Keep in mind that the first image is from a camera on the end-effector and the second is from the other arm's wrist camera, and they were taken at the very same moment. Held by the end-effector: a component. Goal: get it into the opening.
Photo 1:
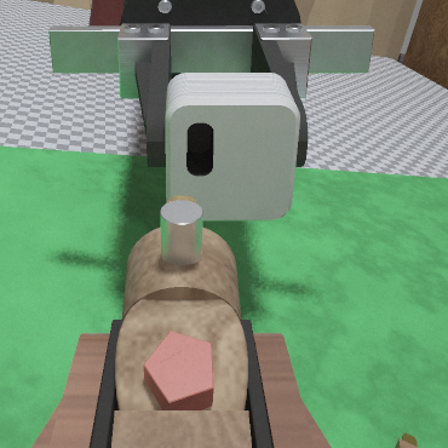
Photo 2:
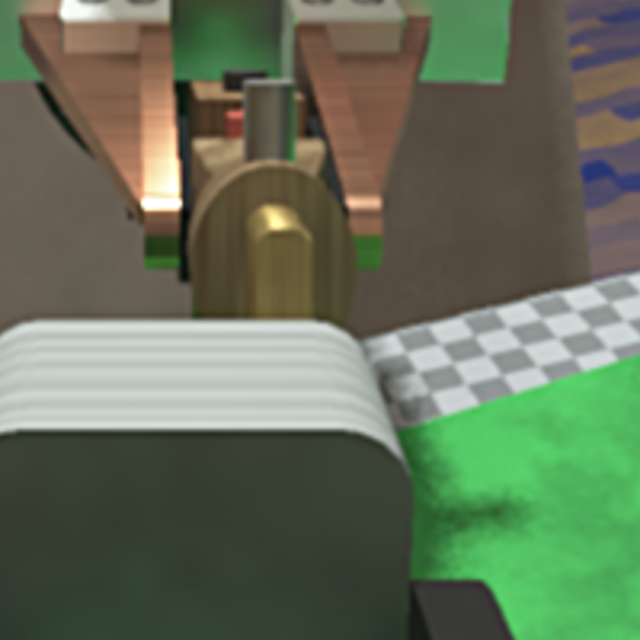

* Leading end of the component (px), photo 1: (181, 220)
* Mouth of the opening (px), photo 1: (200, 150)
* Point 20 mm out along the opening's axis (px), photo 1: (203, 203)
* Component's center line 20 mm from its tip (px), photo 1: (181, 327)
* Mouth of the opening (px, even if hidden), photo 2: (266, 461)
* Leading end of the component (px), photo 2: (284, 293)
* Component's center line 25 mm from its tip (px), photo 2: (261, 240)
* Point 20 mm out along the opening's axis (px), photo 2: (246, 339)
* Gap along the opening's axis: 26.9 mm
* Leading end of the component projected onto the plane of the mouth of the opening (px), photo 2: (322, 445)
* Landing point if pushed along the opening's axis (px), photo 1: (181, 144)
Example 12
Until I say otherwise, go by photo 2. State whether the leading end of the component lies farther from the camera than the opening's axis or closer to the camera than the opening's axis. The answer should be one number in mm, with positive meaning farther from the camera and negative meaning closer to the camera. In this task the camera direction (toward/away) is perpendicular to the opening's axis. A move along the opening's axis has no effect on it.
-0.4
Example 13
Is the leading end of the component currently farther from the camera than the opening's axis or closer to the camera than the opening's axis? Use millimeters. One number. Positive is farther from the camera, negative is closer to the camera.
-0.4
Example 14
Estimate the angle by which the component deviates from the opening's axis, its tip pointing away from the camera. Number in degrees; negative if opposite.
-11
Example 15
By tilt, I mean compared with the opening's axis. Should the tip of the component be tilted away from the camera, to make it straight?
Yes
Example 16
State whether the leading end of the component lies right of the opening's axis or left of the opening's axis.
Right
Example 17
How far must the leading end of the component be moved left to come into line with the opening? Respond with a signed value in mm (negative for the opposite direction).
+4.4
